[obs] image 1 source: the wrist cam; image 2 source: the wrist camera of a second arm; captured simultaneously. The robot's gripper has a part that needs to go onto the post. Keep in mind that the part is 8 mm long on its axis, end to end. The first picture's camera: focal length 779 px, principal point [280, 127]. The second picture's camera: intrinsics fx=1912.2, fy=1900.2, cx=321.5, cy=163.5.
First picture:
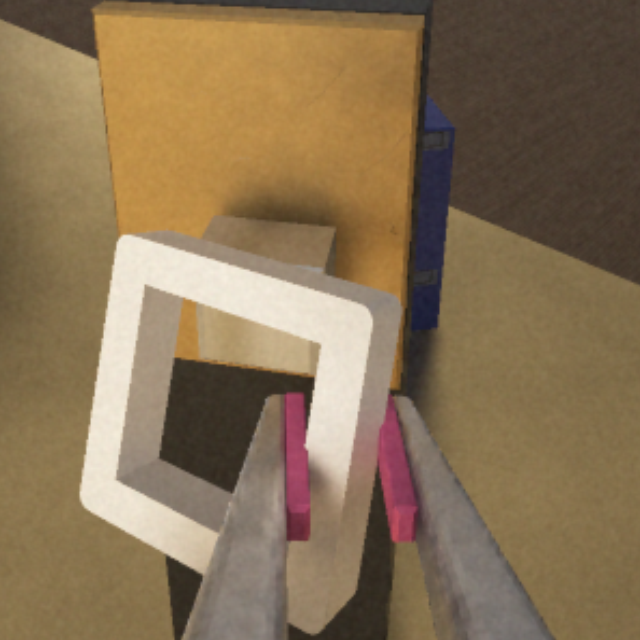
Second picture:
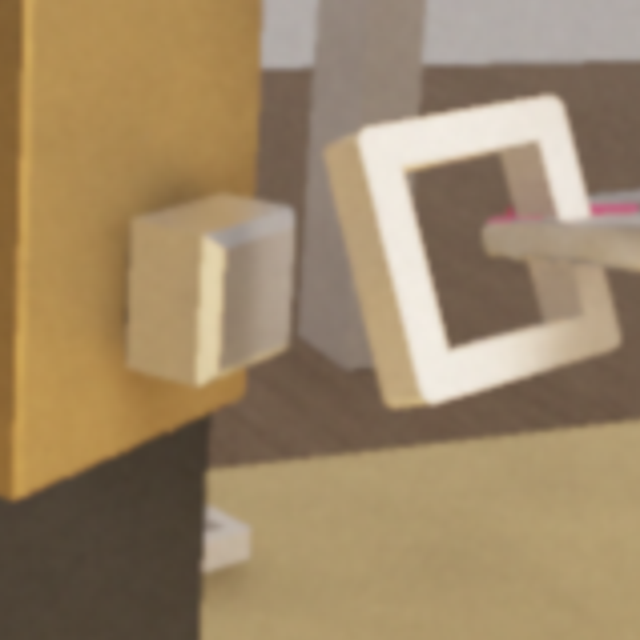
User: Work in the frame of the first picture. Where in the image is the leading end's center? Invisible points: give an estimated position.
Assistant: [249, 398]

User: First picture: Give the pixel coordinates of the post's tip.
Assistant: [255, 323]

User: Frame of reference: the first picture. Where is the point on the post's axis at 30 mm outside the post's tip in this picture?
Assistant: [200, 468]

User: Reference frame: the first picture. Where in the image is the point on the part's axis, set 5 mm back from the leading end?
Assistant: [227, 409]

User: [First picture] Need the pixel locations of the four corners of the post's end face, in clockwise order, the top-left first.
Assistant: [200, 271], [309, 284], [309, 373], [206, 358]

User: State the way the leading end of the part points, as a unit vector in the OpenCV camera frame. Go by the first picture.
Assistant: [0.51, 0.04, 0.86]

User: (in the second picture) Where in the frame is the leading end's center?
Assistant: [455, 252]

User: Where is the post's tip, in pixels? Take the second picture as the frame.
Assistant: [256, 297]

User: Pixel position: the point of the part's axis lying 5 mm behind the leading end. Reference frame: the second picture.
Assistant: [478, 246]

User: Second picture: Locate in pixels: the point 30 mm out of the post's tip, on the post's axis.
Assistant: [442, 342]

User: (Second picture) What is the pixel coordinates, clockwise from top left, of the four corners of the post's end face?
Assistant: [223, 249], [294, 225], [288, 343], [217, 373]

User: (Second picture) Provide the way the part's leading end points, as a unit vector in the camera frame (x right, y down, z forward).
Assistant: [-0.57, 0.20, 0.80]

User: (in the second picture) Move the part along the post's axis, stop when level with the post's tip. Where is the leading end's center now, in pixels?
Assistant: [285, 216]

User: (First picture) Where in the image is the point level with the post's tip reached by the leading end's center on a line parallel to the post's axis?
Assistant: [293, 272]

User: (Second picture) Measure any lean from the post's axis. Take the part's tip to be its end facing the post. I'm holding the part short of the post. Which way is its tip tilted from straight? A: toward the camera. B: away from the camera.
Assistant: B

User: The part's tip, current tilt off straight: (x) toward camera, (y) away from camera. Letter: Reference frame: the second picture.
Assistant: y

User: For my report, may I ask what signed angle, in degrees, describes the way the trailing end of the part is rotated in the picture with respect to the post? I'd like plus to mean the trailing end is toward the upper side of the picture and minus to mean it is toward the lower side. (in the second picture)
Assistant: +16.0°

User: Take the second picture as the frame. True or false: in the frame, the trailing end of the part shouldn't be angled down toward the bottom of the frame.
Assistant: False

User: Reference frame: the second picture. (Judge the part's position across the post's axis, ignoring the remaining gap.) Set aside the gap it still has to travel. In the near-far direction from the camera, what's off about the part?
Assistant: It's too far from the camera.

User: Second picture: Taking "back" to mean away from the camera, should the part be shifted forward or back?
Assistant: forward
